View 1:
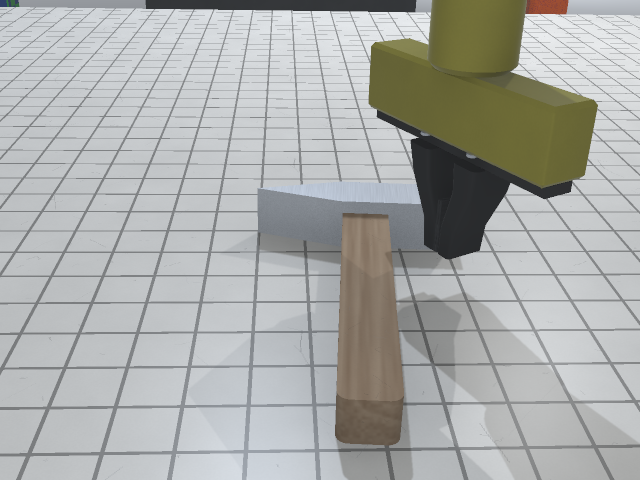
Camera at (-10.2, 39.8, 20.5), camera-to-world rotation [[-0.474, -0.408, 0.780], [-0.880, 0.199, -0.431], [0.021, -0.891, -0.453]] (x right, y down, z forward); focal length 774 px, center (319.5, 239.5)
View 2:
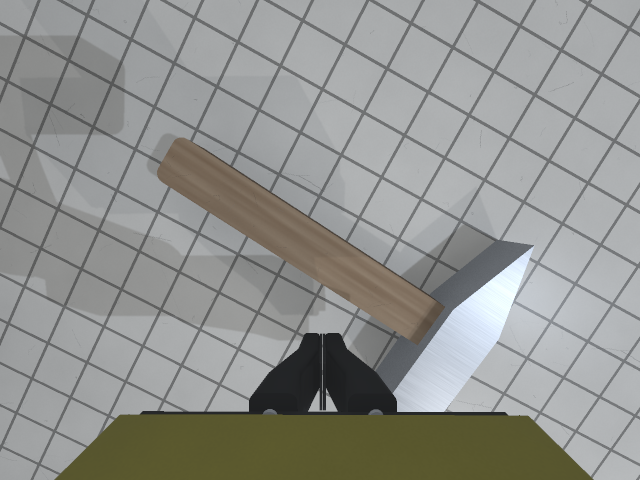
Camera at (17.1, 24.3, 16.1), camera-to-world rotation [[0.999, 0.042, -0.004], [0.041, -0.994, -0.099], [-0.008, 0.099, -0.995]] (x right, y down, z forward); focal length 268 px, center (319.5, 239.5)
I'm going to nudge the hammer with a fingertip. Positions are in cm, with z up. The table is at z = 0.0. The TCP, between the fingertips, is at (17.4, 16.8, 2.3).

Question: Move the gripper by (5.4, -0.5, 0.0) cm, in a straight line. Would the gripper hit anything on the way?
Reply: Yes.
